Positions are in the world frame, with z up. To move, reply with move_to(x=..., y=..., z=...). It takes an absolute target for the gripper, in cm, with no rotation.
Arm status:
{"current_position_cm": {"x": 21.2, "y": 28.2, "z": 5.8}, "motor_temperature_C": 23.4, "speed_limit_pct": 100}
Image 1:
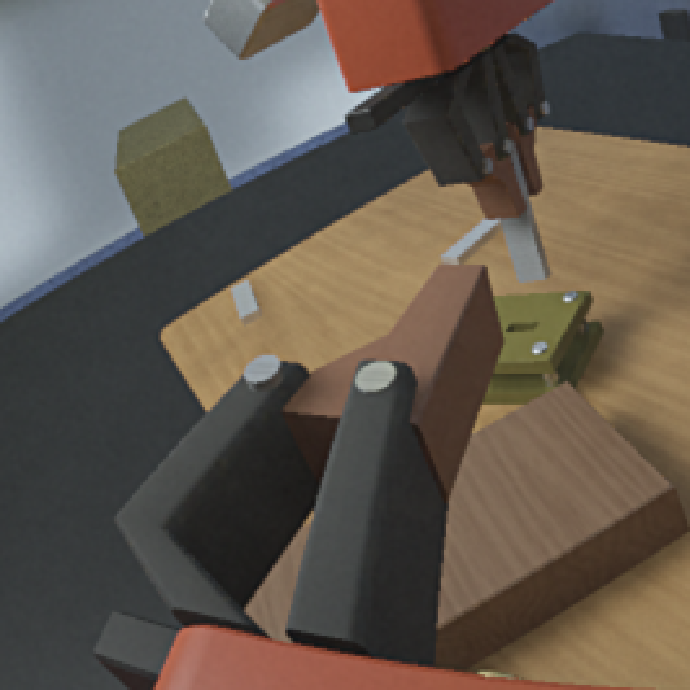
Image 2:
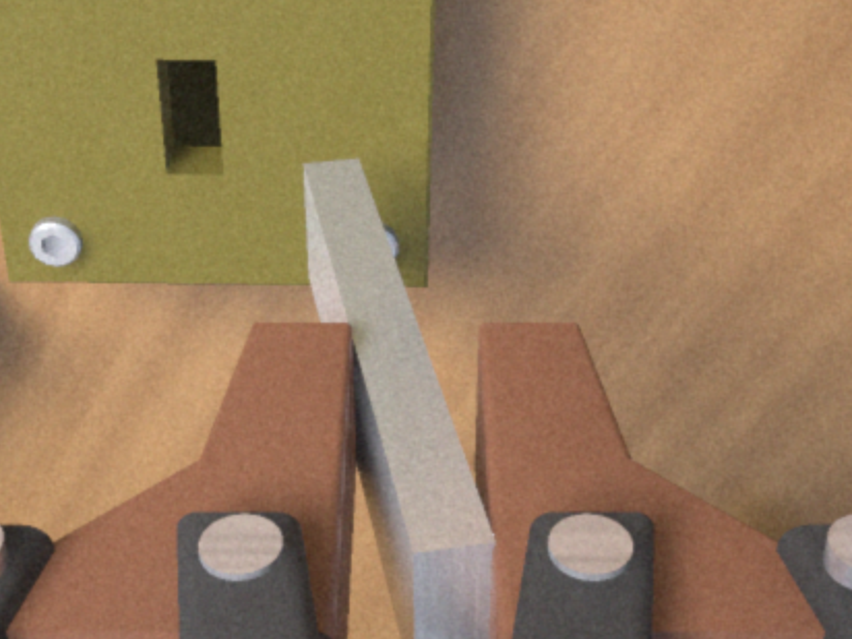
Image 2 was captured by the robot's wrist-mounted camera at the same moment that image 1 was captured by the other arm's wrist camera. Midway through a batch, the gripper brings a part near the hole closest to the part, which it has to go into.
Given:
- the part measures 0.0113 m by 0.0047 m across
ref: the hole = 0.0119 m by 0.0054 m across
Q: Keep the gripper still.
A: move_to(x=21.2, y=28.2, z=5.8)
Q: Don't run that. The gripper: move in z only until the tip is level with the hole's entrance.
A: move_to(x=21.2, y=28.2, z=4.7)
